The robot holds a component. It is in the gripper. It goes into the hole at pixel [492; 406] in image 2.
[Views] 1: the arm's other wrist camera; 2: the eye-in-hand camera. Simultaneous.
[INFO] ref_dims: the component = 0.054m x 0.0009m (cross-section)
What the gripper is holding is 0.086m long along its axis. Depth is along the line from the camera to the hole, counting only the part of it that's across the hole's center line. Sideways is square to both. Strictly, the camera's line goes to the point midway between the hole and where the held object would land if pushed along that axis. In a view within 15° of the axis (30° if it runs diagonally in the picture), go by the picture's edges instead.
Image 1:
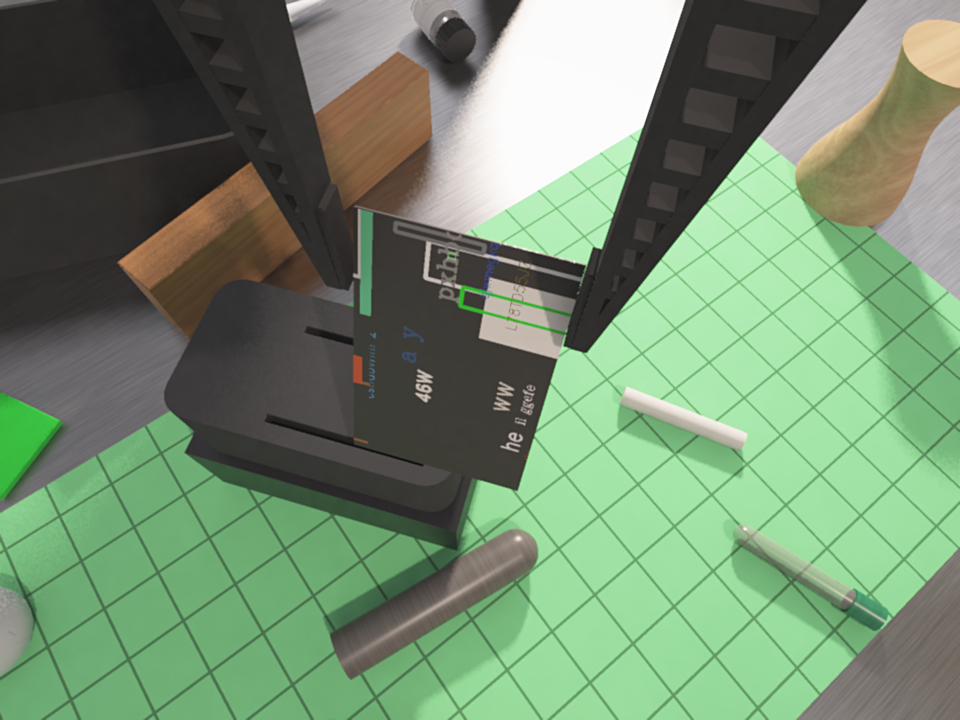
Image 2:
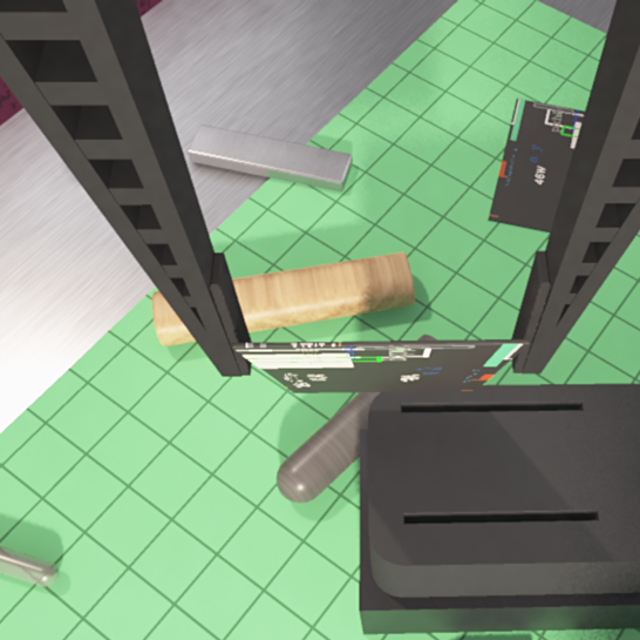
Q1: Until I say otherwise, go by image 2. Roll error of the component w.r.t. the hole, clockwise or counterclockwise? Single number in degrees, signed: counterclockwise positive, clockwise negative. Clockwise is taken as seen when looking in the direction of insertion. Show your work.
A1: Across its leading end, its midline runs from (298, 391) to (471, 389)
Matched to the hole, that would run from (298, 391) to (471, 389)
So it's rolled about 0°
Final answer: 0
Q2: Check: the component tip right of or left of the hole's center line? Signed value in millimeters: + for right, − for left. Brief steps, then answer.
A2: Leading end at (385, 390), hole at (492, 406)
Gap along the axis ≈ 7.3 mm
Pushed straight in, it lands at (385, 401)
Its miss has a component of 107.0 px left
Scale that way ≈ 3.27 px/mm
Offset = 107.0 / 3.27 = 32.7 mm
Final answer: -32.7
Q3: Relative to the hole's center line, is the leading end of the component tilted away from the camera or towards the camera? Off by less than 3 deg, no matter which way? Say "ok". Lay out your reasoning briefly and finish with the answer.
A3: Leading end at (385, 390)
50 mm back along its center line: (383, 368)
If it were straight, that would be at (384, 292)
The difference has a component of 68.0 px towards the camera
At about 3.68 px/mm, that's 68.0 / 3.68 = 18.5 mm
Its tail end leans asin(18.5 / 50) = 22° that way, so its leading end points away from the camera
Final answer: Away
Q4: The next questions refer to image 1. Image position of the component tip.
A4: (435, 466)
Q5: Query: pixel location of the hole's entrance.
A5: (343, 439)
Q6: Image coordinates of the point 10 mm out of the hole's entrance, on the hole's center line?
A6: (338, 430)
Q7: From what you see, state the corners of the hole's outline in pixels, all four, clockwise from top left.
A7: (267, 413), (425, 458), (422, 466), (263, 421)
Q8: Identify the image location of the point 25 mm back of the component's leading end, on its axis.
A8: (442, 414)
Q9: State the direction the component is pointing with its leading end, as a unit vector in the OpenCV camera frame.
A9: [-0.13, 0.72, 0.68]
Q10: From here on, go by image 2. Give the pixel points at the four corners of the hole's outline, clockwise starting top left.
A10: (401, 403), (582, 401), (583, 410), (401, 412)
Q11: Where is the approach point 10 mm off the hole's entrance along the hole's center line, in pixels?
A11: (496, 391)
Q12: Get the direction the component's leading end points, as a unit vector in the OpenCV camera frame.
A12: [-0.02, 0.06, 1.00]
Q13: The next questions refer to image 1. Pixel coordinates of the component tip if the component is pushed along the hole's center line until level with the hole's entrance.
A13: (436, 472)
